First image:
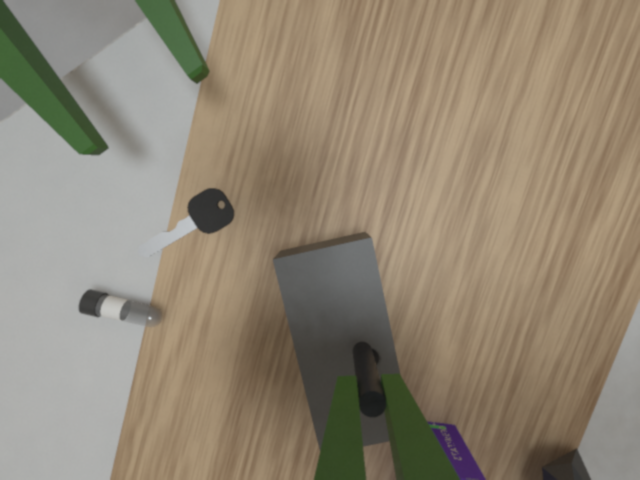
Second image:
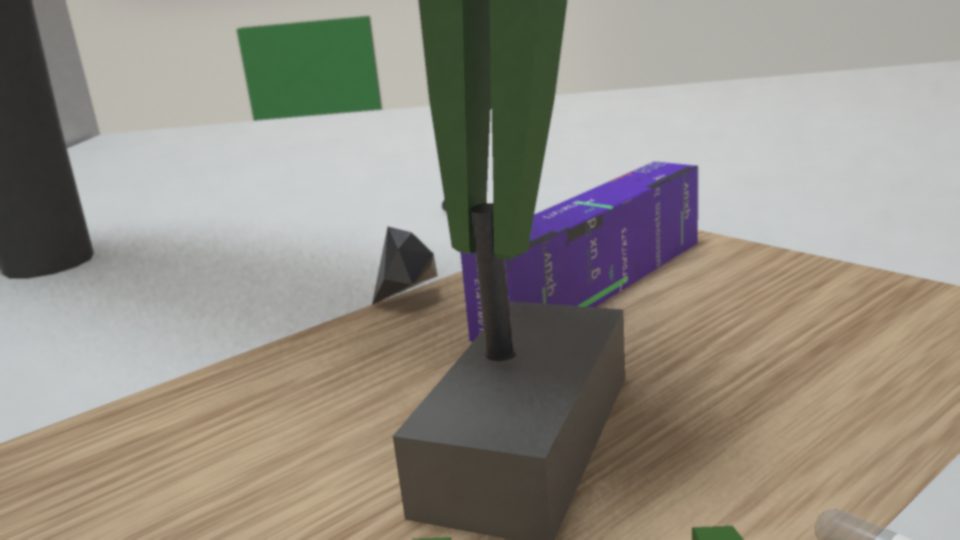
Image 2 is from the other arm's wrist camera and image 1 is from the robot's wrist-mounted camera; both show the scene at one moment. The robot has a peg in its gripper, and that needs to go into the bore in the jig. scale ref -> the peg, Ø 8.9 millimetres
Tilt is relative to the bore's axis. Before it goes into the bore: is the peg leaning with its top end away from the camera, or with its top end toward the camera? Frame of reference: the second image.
toward

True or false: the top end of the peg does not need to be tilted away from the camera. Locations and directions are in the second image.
False

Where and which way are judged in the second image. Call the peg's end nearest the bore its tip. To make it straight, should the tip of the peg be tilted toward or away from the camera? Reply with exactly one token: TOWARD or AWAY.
TOWARD

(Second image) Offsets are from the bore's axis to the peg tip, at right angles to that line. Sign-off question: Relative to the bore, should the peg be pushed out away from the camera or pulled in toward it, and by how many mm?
Out away from the camera, 6.6 mm
